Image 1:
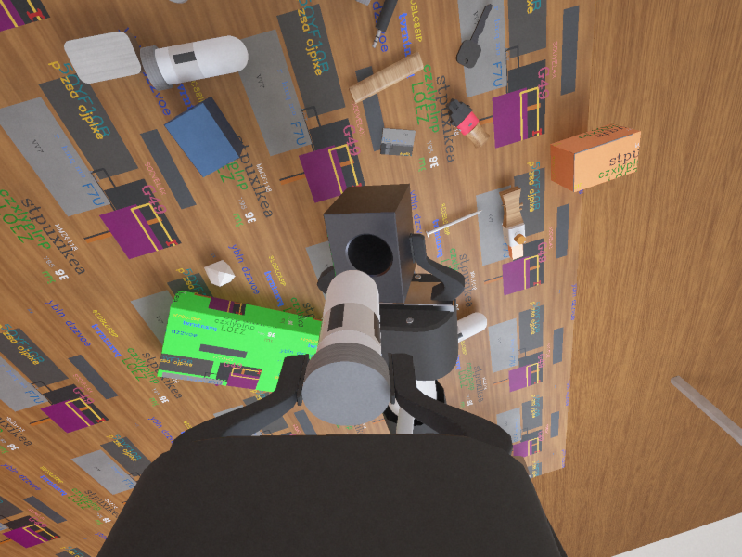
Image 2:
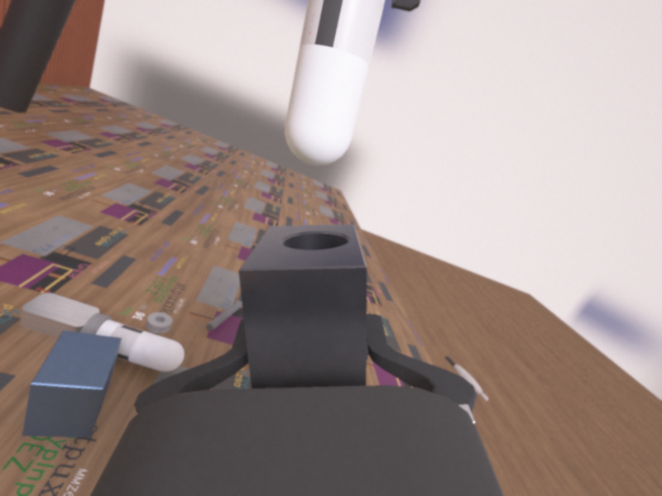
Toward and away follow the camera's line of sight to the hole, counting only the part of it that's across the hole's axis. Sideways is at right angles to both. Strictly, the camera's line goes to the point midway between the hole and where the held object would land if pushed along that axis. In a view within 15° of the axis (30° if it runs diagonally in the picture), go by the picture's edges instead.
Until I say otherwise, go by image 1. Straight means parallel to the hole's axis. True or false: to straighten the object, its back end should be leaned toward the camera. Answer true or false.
false
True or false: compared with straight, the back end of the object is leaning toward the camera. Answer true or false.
true
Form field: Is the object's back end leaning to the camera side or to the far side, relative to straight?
The back end leans 8.4° to the camera side.
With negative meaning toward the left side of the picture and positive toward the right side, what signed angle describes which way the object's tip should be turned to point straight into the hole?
+12.1°
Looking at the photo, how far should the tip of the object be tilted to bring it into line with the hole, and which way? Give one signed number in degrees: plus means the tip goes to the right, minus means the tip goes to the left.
12.1°
